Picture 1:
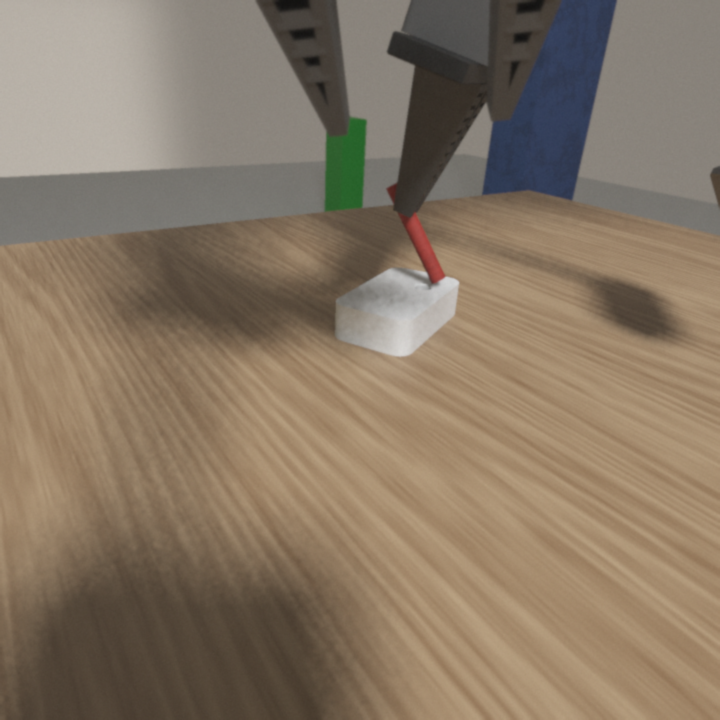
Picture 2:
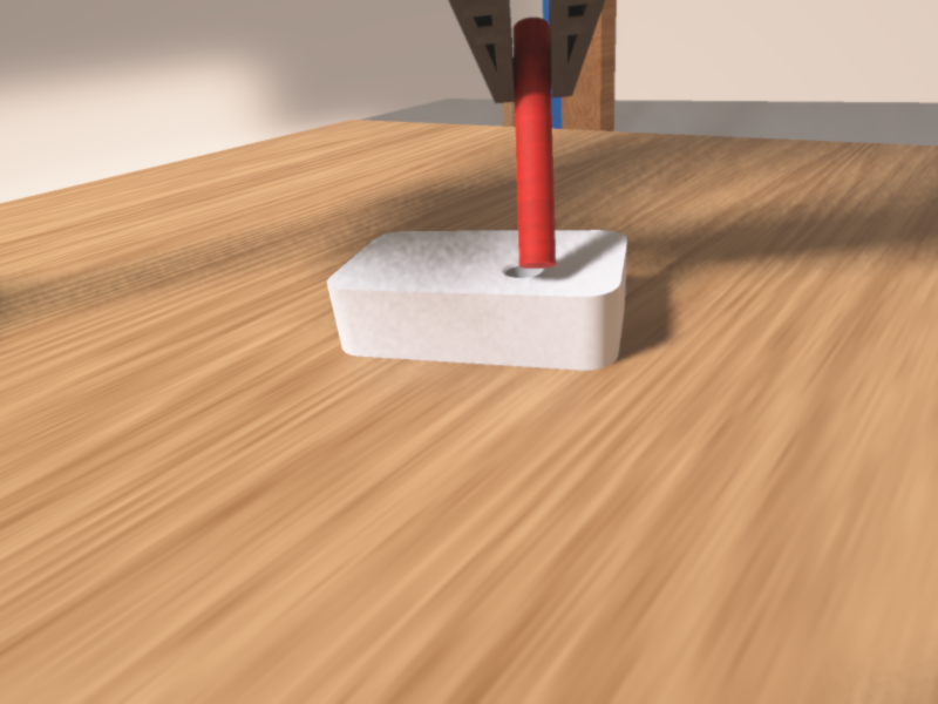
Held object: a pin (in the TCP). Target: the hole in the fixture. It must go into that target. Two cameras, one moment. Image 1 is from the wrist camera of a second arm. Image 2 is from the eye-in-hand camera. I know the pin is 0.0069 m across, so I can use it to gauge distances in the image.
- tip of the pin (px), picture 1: (438, 280)
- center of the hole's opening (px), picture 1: (423, 286)
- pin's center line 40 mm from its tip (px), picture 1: (398, 195)
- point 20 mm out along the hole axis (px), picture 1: (428, 242)
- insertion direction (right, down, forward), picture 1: [-0.05, 0.88, 0.47]
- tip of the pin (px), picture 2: (537, 265)
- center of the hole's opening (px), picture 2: (522, 269)
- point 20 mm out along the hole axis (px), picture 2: (516, 166)
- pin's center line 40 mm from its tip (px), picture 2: (531, 54)
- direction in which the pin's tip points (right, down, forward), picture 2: [0.02, 1.00, -0.04]
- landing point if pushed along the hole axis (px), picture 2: (538, 281)
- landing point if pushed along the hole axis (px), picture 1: (437, 286)
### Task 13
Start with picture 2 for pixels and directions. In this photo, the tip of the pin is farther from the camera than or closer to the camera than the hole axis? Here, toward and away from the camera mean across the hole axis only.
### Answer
closer
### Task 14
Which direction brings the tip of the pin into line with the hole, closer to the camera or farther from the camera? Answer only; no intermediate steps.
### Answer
farther
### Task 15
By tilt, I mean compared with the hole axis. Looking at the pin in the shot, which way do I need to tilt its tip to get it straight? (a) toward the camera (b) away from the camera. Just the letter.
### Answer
b
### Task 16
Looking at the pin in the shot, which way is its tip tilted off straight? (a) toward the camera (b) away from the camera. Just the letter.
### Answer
a
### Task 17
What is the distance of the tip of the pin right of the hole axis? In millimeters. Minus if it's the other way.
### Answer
2.8
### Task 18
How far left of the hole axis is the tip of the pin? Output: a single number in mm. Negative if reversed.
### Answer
-2.8
